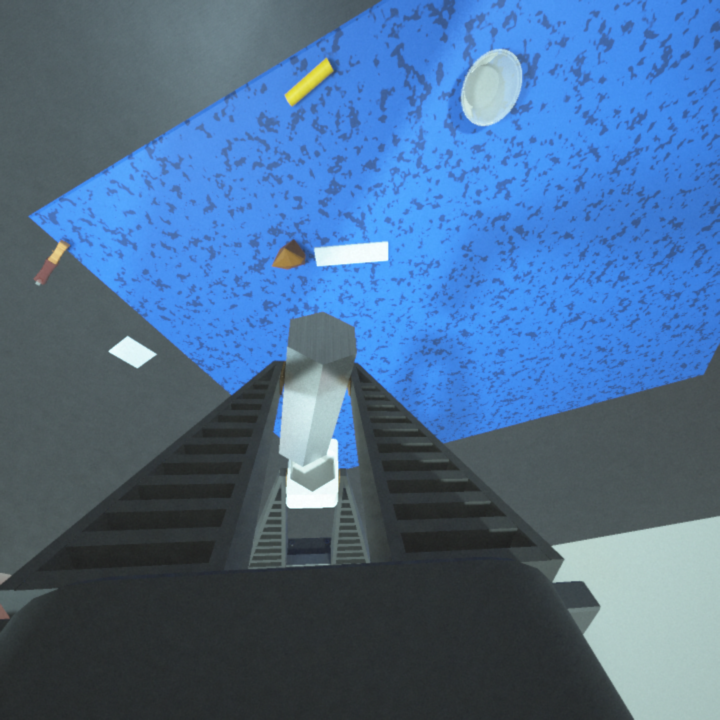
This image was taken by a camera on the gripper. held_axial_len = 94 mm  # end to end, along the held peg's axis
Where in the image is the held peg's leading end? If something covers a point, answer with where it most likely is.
(303, 441)
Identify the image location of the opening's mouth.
(313, 465)
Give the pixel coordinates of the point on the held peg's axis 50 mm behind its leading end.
(312, 395)
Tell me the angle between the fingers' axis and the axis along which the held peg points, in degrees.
68.2 degrees
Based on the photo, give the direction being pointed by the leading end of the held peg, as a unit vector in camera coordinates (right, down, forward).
[-0.21, 0.67, 0.71]
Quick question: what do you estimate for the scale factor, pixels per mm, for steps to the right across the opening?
1.4
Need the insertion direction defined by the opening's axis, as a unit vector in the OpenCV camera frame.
[-0.12, 0.59, 0.80]
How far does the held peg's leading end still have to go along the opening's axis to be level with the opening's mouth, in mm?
37 mm
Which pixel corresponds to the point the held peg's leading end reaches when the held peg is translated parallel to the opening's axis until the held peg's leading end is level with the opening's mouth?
(304, 461)
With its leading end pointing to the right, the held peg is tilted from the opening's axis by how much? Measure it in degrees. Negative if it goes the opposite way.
-5.8
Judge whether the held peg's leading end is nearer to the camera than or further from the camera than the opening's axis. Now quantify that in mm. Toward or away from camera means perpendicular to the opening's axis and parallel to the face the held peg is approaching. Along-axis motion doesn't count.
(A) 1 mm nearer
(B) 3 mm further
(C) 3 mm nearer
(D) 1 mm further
B
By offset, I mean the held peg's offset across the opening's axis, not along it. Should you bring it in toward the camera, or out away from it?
In toward the camera
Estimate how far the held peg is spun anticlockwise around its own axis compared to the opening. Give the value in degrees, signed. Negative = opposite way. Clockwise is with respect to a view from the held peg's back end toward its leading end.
0.3
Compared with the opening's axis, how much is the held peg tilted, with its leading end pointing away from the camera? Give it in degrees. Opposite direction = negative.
-6.0
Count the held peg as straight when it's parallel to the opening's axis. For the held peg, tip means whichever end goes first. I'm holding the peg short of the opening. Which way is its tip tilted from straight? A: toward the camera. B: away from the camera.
A
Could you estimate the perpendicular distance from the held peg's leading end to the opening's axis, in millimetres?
7 mm
